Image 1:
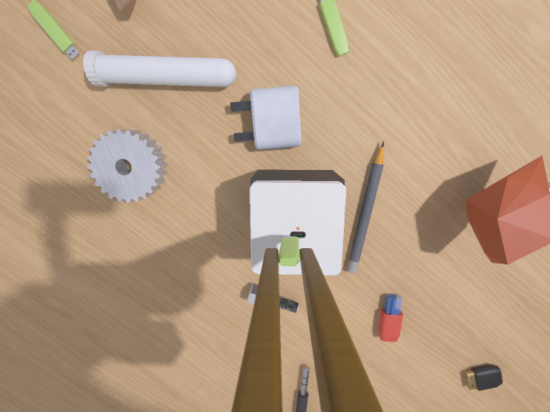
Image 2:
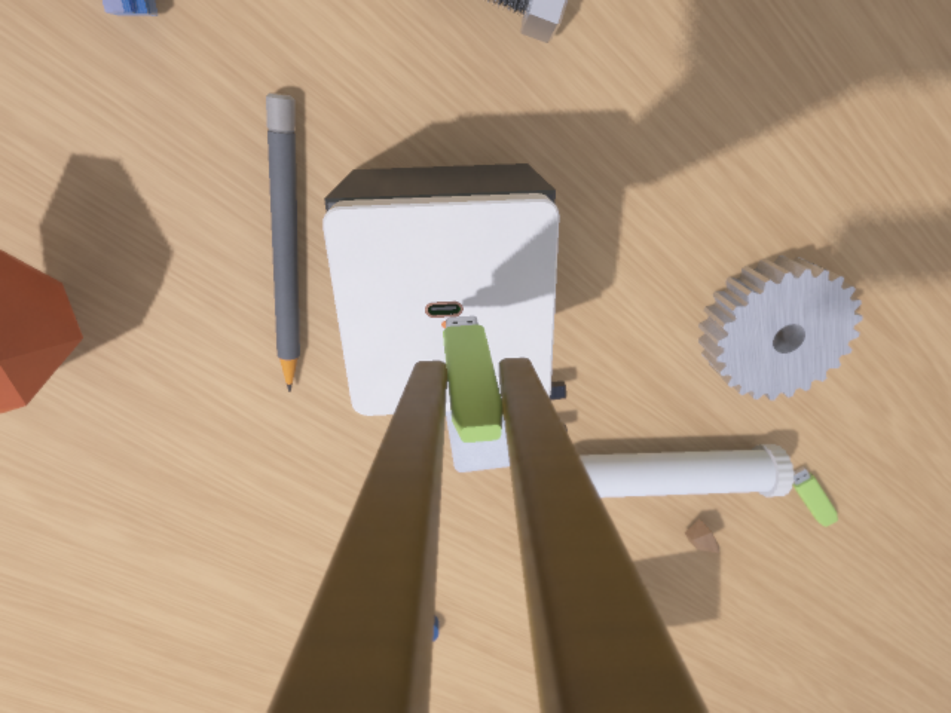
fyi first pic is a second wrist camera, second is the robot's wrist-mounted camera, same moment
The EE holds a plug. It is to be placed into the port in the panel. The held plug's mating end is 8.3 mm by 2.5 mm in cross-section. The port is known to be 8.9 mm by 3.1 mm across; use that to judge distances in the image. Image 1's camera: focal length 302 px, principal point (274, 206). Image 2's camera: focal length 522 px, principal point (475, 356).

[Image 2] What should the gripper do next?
Swing the plug's rear end 3 degrees left and 5 degrees to the near side, pivoting on its leading end. Move the plug 4.4 mm left. Then slide it straight in.
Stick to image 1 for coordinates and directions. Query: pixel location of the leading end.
(291, 238)
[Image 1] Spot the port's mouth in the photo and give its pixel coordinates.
(297, 234)
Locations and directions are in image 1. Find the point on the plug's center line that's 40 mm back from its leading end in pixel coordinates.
(288, 259)
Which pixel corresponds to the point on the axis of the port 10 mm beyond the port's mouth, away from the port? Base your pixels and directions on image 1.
(298, 240)
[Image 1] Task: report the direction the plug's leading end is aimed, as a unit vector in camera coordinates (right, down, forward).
[0.08, -0.15, 0.99]
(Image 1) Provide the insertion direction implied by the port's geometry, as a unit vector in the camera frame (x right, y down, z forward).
[0.04, -0.24, 0.97]
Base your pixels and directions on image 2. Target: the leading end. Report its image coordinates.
(461, 320)
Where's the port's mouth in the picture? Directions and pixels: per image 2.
(444, 309)
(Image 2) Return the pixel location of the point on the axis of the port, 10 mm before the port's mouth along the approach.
(444, 324)
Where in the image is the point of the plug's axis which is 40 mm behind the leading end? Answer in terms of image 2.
(478, 420)
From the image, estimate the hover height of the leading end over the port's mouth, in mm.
7.3 mm
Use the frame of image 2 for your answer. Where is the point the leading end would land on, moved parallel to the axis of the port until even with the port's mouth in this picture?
(460, 309)
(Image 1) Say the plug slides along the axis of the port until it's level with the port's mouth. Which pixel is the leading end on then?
(290, 234)
